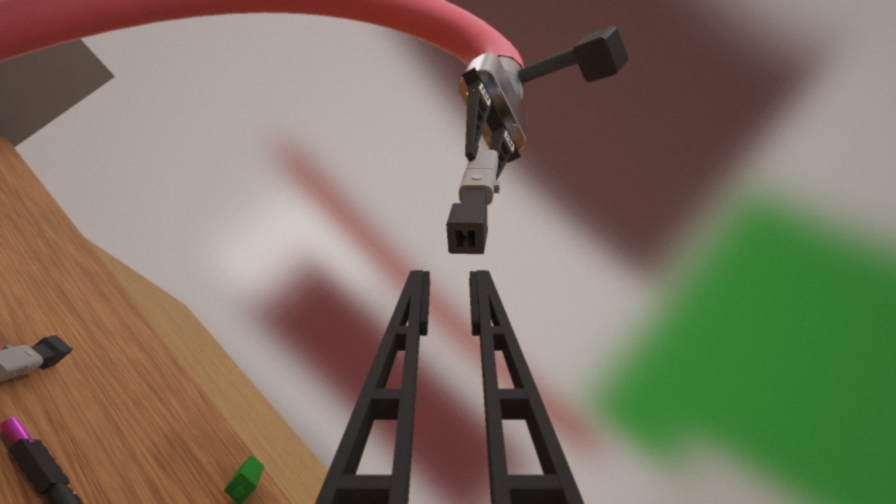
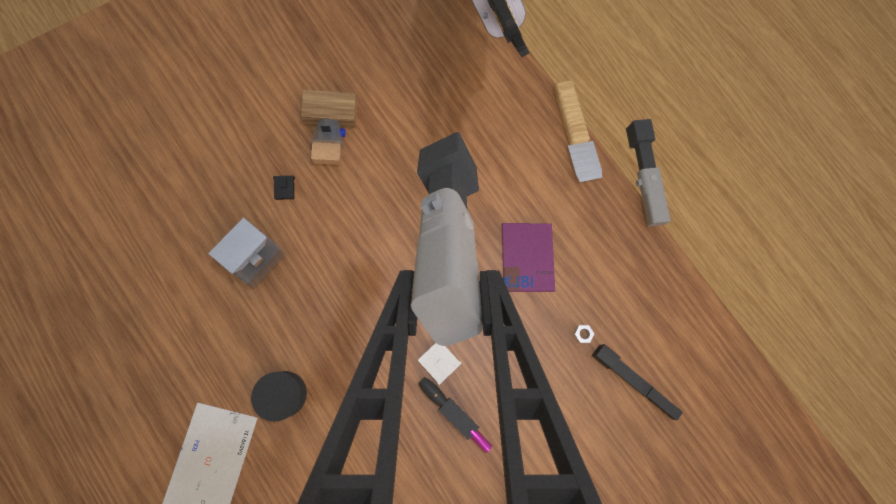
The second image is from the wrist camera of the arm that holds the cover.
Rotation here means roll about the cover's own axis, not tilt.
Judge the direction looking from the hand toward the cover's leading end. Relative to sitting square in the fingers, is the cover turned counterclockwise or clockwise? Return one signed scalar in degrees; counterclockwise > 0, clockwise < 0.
26

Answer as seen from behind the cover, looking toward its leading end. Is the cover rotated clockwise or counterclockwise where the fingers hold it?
Counterclockwise

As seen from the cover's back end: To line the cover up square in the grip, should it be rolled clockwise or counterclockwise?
Clockwise
